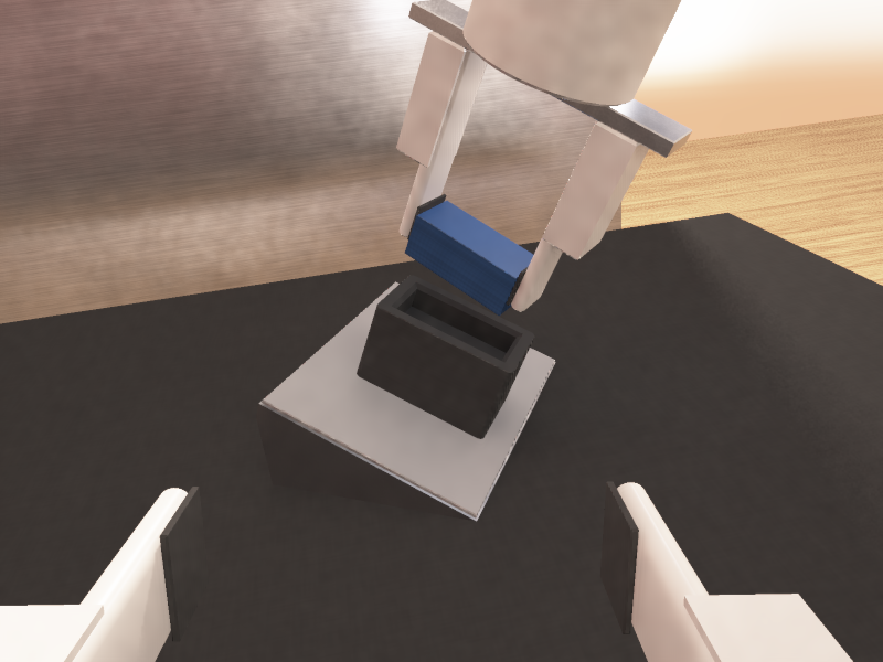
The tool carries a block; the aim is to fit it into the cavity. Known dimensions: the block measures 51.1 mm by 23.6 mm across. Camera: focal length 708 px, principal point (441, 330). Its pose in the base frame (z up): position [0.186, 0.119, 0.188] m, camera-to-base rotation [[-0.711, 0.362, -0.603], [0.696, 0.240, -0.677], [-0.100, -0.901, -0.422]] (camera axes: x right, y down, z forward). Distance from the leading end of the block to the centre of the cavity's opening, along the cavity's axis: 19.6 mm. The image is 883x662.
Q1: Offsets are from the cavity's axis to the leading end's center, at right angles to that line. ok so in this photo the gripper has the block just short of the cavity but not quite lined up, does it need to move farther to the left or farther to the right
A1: farther to the right

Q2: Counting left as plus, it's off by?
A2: 4.5 mm

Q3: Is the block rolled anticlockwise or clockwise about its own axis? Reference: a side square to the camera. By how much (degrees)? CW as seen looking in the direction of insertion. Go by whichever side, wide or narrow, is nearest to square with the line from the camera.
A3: 21 deg clockwise

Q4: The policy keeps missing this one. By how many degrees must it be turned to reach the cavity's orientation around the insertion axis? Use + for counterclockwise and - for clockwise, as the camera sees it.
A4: 10°

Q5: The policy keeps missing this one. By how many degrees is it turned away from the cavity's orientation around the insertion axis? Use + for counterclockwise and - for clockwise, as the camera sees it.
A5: -10°

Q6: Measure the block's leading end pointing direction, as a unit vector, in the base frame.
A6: [0.10, -0.44, -0.89]

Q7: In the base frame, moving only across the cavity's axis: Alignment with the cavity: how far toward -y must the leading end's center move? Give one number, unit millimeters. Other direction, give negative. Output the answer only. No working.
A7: -6.6

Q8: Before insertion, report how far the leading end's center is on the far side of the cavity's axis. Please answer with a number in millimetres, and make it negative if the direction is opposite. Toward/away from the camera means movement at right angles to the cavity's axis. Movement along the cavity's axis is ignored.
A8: 5.9

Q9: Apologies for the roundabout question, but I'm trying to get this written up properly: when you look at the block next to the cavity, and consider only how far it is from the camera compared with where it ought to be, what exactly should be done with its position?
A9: Move it closer to the camera

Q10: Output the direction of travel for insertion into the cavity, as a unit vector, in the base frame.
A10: [0.17, -0.38, -0.91]

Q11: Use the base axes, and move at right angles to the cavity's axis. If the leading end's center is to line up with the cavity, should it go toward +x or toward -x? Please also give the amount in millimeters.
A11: 2.5 mm +x

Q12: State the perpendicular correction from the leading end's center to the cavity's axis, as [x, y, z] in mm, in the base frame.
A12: [2.5, 6.6, -2.3]
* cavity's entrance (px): (458, 320)
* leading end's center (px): (464, 274)
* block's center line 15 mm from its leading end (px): (475, 247)
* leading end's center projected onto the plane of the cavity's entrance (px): (451, 310)
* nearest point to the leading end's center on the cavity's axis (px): (472, 284)
